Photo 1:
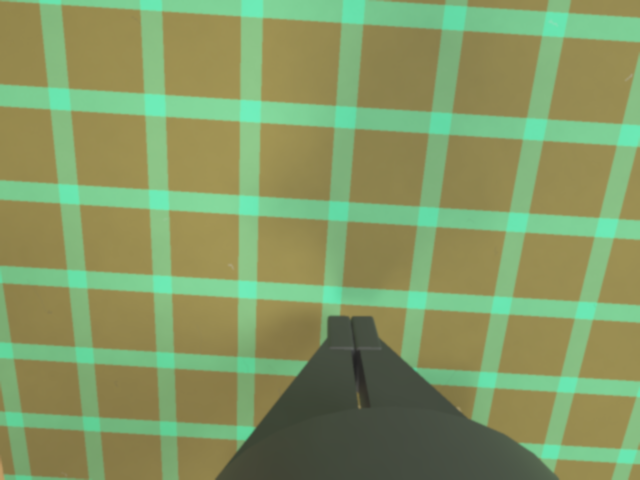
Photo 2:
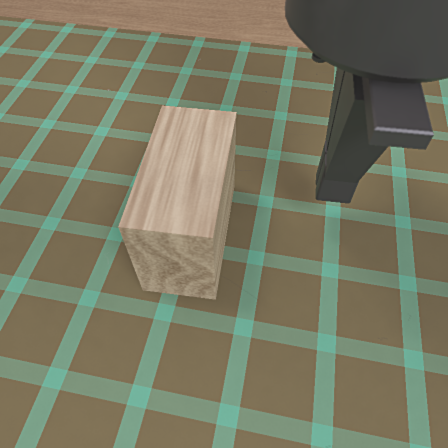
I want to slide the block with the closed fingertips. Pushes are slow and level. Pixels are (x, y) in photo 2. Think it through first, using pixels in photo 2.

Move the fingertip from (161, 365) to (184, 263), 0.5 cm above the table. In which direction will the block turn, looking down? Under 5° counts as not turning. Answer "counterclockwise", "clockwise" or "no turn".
Center of mass: (188, 202)
The line of the push goes through the center of mass.
That leaves almost no lever to turn it.
Answer: no turn
